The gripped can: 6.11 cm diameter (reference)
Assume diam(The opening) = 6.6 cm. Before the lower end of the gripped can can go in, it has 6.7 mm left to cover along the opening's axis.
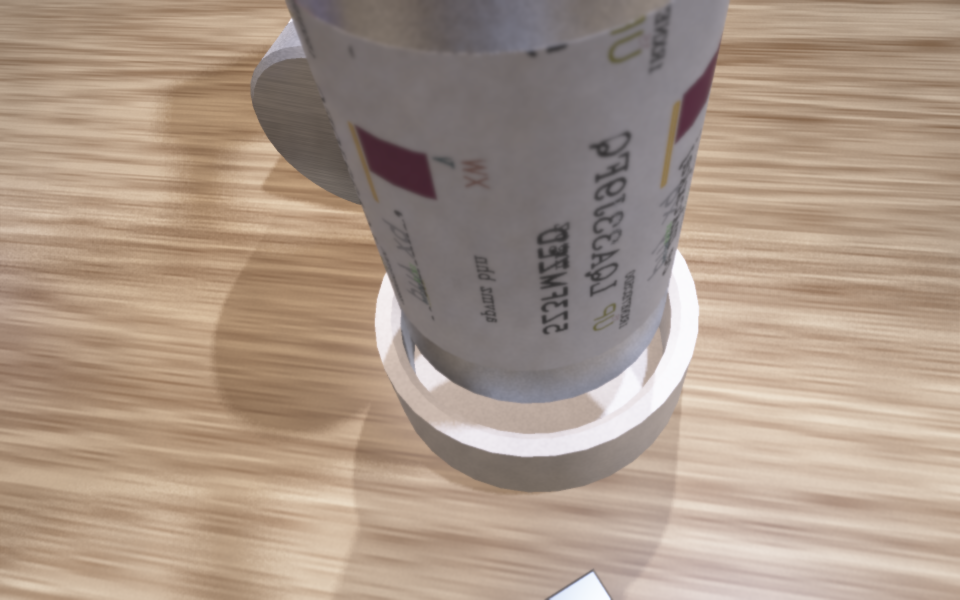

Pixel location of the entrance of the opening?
[532, 302]
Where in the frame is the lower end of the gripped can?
[531, 287]
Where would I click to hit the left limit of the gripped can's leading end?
[411, 297]
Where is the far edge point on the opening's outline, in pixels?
[524, 199]
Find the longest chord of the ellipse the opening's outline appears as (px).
273 px
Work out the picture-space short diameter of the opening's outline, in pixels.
230 px
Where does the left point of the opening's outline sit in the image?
[399, 313]
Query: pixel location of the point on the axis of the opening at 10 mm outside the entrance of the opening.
[531, 279]
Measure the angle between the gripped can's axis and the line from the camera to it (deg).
34°
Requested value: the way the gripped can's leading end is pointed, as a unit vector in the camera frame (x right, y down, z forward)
[0.10, 0.54, 0.84]
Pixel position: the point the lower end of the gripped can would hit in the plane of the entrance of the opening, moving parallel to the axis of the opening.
[532, 302]
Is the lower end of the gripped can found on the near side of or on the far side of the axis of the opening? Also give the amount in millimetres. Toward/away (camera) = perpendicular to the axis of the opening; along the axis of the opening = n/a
0.0 mm
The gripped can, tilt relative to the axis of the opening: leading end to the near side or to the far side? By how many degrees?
0°
